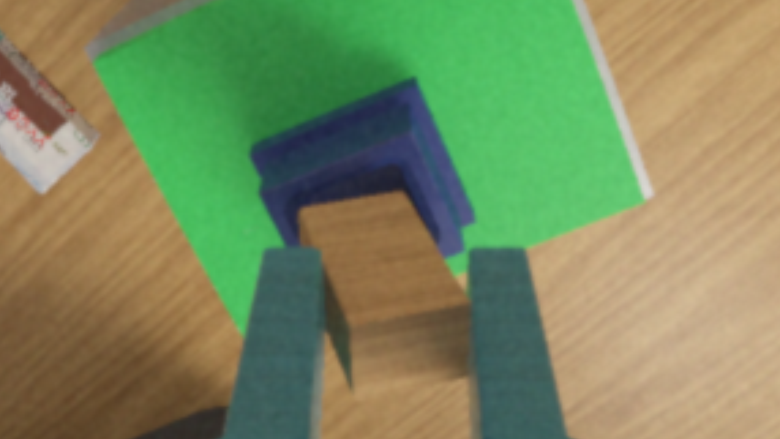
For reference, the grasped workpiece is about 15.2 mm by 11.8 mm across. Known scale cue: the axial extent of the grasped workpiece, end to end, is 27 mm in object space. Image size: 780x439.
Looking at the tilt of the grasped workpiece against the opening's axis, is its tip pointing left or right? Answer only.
left
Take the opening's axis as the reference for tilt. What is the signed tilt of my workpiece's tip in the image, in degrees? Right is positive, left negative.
-16.6°
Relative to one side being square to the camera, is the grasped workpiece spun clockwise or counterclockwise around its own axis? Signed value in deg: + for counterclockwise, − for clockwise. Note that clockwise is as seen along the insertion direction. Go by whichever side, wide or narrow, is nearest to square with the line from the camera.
-20.2
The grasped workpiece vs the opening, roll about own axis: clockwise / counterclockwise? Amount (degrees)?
clockwise, 21.2°
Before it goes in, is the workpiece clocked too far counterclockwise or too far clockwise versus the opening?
clockwise
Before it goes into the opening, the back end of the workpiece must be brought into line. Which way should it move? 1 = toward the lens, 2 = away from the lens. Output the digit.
1
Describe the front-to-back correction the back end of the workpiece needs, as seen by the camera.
Leaning toward the camera
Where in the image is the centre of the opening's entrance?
[362, 223]
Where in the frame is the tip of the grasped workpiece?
[353, 235]
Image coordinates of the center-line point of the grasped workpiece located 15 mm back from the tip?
[384, 296]
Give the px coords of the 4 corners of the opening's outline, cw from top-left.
[292, 207], [397, 164], [431, 240], [330, 280]
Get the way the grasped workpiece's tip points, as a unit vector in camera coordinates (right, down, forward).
[-0.31, -0.54, 0.78]
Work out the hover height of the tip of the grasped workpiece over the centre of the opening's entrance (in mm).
3.0 mm
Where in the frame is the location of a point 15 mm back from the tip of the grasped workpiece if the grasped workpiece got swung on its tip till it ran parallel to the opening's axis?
[351, 285]
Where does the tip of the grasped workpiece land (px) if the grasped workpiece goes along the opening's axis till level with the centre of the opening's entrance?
[354, 226]
